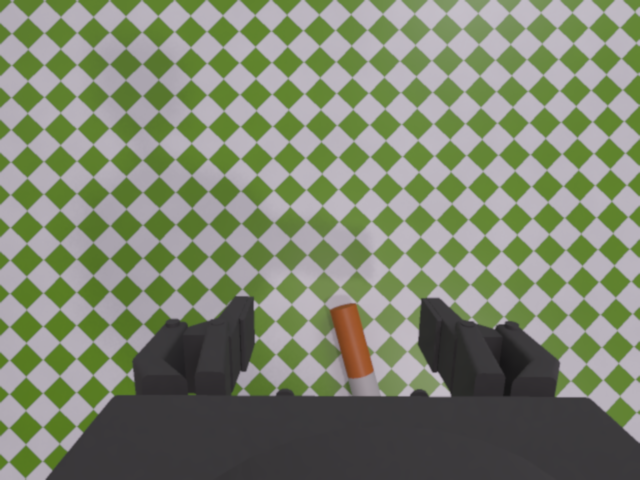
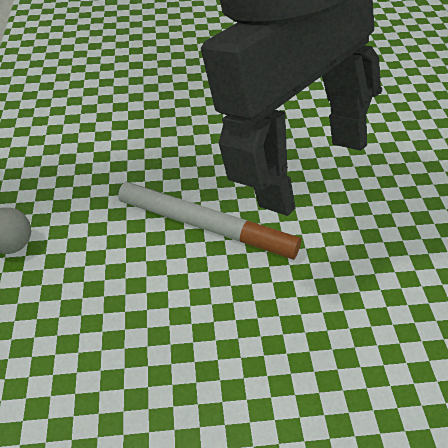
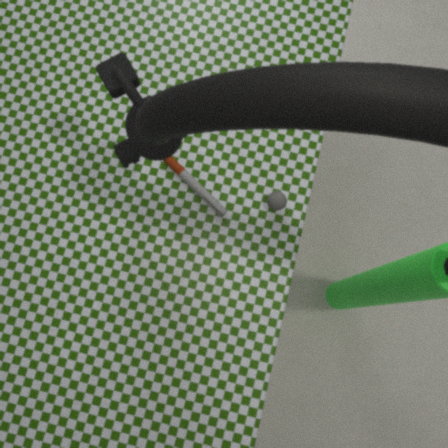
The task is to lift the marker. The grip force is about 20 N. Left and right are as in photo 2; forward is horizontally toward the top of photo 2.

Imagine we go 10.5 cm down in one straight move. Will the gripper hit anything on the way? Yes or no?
Yes
